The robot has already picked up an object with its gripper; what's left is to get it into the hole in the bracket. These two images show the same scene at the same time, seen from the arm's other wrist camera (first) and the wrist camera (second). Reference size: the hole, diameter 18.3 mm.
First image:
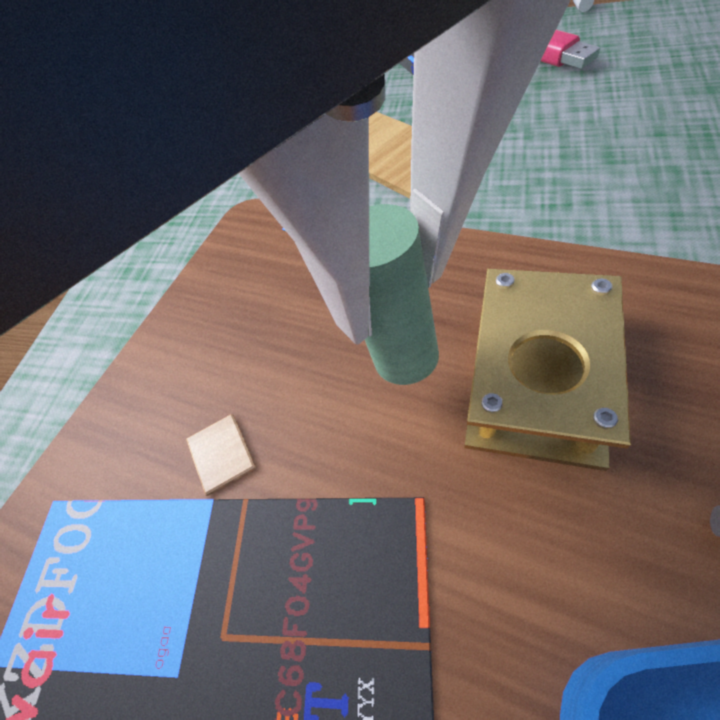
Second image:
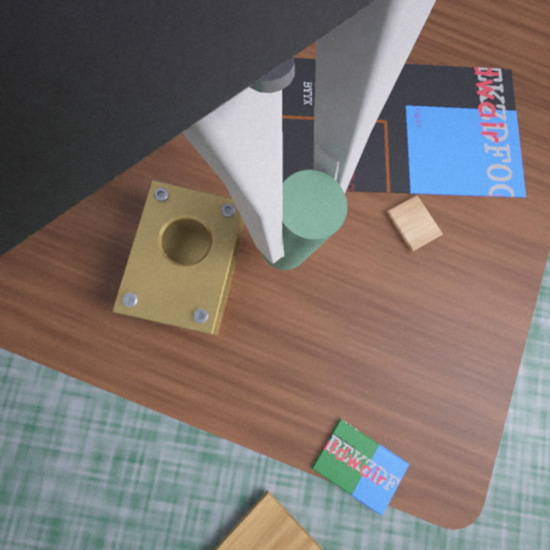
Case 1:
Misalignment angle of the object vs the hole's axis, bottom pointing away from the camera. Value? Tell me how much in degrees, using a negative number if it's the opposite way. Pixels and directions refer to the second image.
2.6
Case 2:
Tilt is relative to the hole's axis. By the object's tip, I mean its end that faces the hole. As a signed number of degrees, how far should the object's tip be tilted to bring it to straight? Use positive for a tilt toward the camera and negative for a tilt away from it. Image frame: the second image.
+2.6°
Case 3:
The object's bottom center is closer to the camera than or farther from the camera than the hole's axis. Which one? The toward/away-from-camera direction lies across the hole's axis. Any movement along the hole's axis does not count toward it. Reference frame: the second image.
Closer
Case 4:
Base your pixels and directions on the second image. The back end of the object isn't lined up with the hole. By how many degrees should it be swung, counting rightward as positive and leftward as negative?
-4.1°
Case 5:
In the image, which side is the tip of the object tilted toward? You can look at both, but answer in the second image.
Left
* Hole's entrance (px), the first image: x=548, y=360
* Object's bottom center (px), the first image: x=406, y=357
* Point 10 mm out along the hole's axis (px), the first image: x=556, y=338
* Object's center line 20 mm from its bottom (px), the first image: x=393, y=309
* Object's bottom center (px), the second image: x=284, y=246
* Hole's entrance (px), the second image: x=185, y=240
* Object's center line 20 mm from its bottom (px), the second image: x=294, y=231
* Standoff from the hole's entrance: 0.0026 m
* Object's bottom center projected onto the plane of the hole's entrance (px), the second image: x=283, y=248
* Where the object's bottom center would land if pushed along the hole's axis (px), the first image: x=406, y=362
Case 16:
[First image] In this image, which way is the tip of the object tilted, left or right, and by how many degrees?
Right, 4.8 degrees
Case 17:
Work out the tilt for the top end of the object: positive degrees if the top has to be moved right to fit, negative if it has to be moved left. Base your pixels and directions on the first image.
+4.8°
